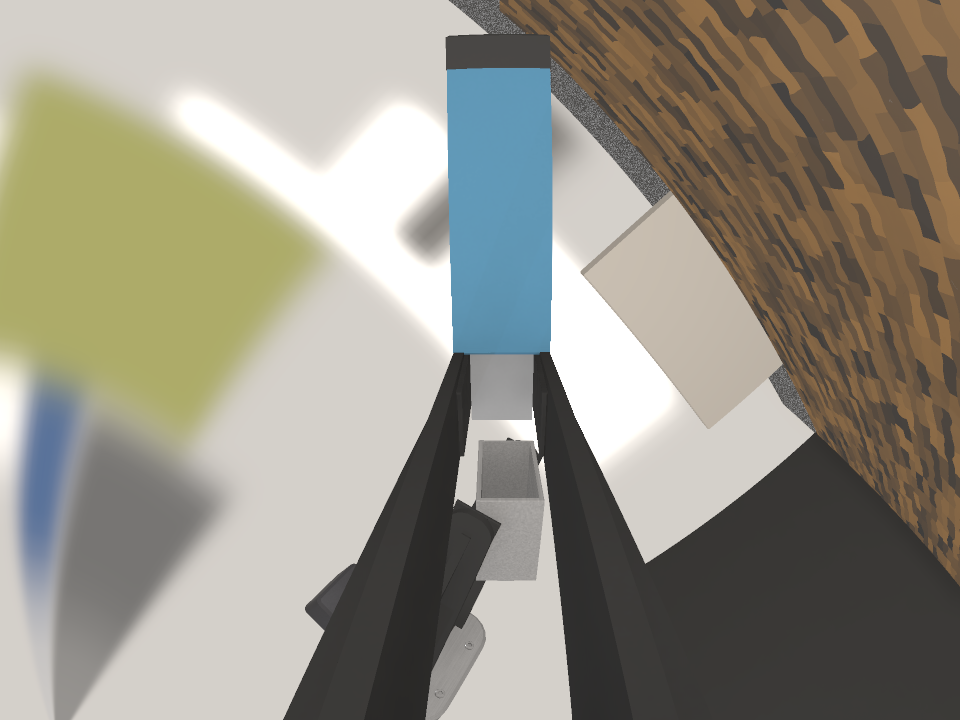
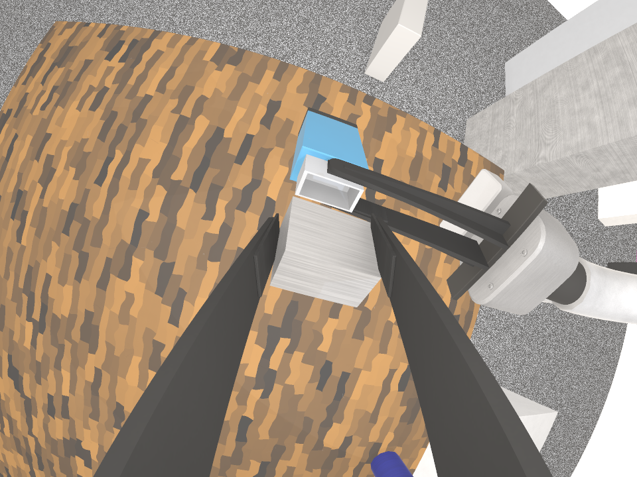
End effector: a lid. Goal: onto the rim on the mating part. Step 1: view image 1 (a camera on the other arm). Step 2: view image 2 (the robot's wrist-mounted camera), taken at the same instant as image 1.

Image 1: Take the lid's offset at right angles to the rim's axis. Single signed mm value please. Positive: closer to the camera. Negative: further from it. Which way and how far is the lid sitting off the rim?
-2.0
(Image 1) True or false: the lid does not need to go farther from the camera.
True
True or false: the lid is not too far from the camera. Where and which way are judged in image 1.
False
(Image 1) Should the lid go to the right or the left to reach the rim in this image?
The left
